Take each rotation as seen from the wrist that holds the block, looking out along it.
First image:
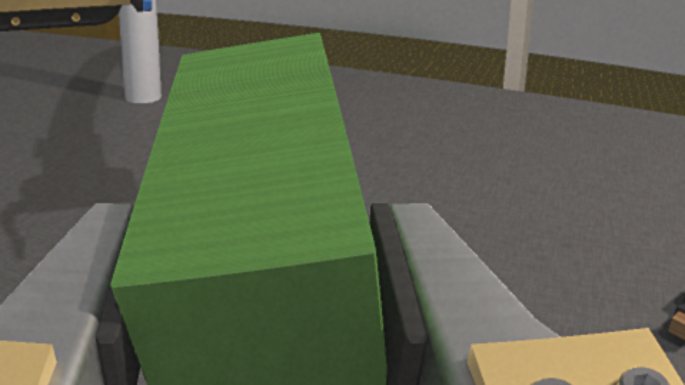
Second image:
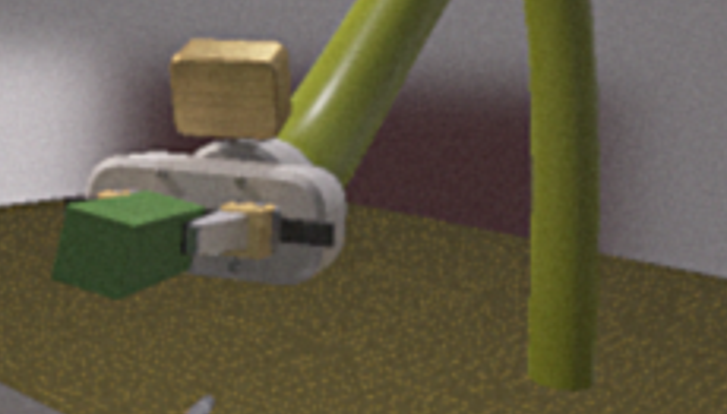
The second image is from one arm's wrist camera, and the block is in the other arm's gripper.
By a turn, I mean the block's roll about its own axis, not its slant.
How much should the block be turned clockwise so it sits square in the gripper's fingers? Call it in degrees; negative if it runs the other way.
9.6
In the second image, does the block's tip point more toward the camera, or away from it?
toward
